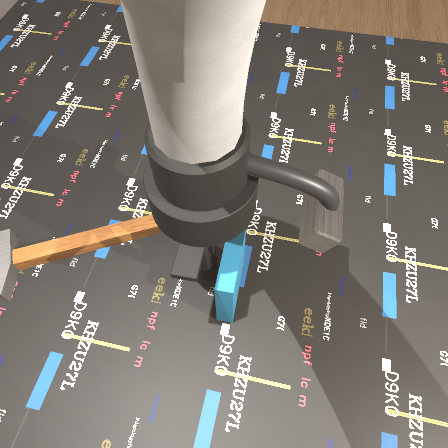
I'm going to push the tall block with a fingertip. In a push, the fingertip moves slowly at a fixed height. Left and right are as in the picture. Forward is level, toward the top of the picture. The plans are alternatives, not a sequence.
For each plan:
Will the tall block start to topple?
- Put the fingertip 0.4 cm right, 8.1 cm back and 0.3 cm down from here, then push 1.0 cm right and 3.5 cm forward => No
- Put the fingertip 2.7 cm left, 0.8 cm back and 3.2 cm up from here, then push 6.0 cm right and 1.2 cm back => Yes
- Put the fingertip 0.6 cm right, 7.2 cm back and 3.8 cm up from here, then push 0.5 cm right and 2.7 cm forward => No
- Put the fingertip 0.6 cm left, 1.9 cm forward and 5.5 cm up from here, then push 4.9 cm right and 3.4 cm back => Yes
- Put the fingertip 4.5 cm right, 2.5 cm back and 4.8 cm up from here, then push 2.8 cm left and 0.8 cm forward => Yes
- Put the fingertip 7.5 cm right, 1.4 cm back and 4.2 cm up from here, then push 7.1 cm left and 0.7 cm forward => Yes
